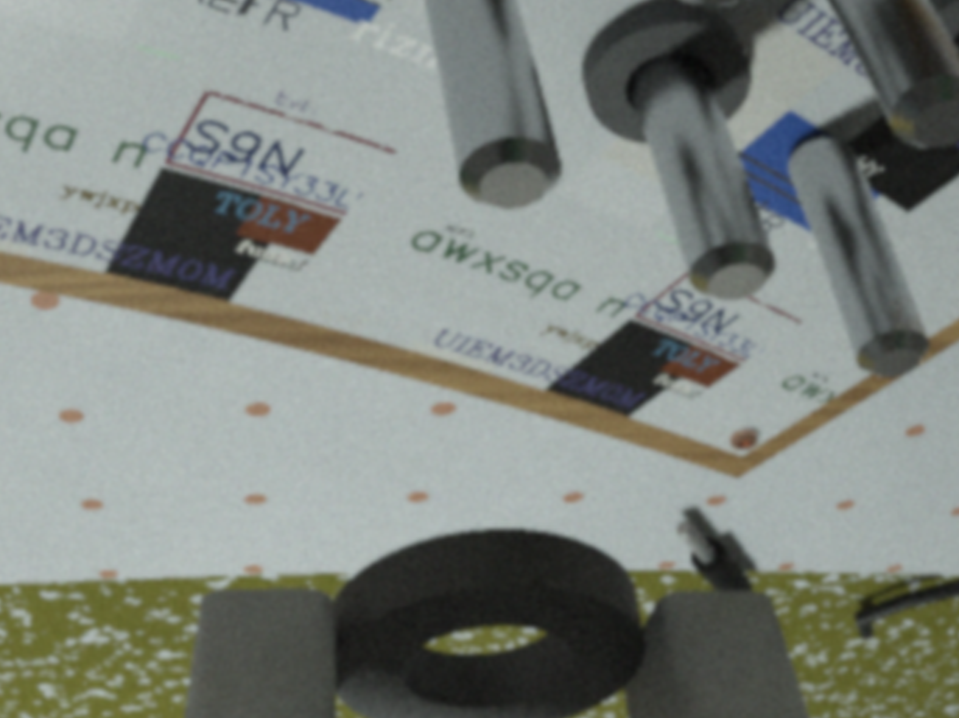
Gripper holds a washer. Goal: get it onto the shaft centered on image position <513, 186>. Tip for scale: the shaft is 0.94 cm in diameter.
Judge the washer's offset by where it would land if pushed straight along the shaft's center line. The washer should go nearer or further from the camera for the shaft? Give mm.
Further, 8.8 mm.
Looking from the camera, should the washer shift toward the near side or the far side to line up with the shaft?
Far side
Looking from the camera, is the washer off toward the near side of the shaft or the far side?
Near side
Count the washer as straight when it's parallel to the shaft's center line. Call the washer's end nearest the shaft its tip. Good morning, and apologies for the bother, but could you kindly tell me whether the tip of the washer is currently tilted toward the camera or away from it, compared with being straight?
Away
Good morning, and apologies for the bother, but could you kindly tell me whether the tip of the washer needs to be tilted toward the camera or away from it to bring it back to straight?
Toward
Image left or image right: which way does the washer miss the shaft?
Image left
